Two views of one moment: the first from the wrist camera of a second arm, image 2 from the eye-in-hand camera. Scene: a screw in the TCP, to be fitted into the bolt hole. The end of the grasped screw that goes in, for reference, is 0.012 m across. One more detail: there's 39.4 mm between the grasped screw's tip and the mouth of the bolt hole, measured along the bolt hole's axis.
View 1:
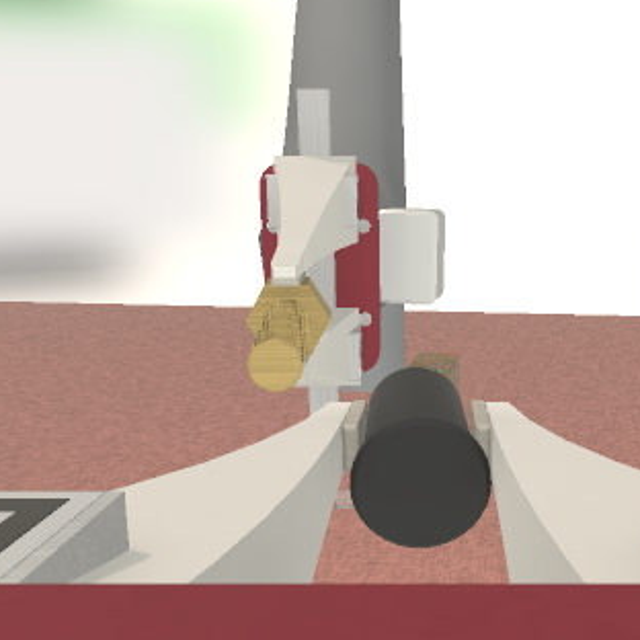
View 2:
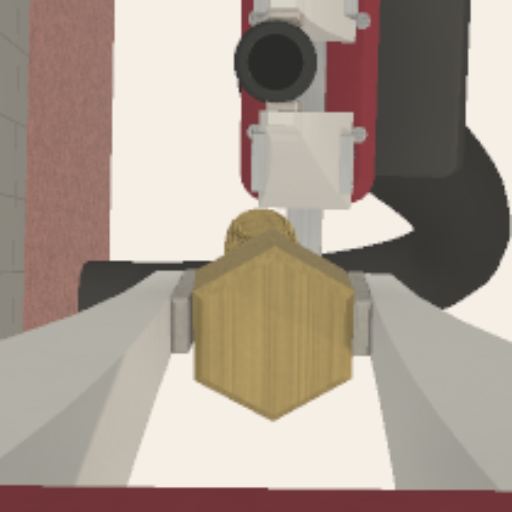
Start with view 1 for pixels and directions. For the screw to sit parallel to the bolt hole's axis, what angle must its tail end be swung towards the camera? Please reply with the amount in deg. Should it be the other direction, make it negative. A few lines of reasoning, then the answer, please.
Tip at x=274, y=366
30 mm back along its center line: x=285, y=329
If it were straight, that would be at x=291, y=333
The difference has a component of 2.8 px nearer to the camera
At about 3.92 px/mm, that's 2.8 / 3.92 = 0.7 mm
Its tail end leans asin(0.7 / 30) = 1° that way, so its tip points further from the camera
Answer: -1

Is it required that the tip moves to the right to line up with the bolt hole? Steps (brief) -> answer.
Tip at x=274, y=366, bolt hole at x=415, y=412
Gap along the axis ≈ 39.4 mm
Pushed straight in, it lands at x=242, y=431
Its miss has a component of 165.0 px to the left
Scale that way ≈ 6.04 px/mm
Offset = 165.0 / 6.04 = 27.3 mm
Answer: Yes

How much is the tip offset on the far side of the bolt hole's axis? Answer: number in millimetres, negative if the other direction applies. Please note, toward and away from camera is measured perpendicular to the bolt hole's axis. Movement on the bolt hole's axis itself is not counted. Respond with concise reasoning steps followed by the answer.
Tip at x=274, y=366, bolt hole at x=415, y=412
Gap along the axis ≈ 39.4 mm
Pushed straight in, it lands at x=242, y=431
Its miss has a component of 55.9 px further from the camera
Scale that way ≈ 5.64 px/mm
Offset = 55.9 / 5.64 = 9.9 mm
Answer: 9.9

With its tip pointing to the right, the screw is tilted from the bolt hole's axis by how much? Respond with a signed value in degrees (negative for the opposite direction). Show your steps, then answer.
Tip at x=274, y=366
30 mm back along its center line: x=285, y=329
If it were straight, that would be at x=291, y=333
The difference has a component of 6.7 px to the left
At about 4.11 px/mm, that's 6.7 / 4.11 = 1.6 mm
Its tail end leans asin(1.6 / 30) = 3° that way, so its tip points to the right
Answer: 3
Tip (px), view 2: x=260, y=242
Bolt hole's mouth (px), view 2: x=277, y=62
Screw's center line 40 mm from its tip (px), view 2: x=271, y=316
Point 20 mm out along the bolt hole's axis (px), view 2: x=279, y=62
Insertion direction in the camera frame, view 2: [-0.06, -0.21, 0.98]
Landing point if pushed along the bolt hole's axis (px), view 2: x=260, y=207

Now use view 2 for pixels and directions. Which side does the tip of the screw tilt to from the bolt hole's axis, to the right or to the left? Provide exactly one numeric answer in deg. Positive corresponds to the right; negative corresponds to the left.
-2

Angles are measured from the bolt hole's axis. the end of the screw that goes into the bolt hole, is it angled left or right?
left
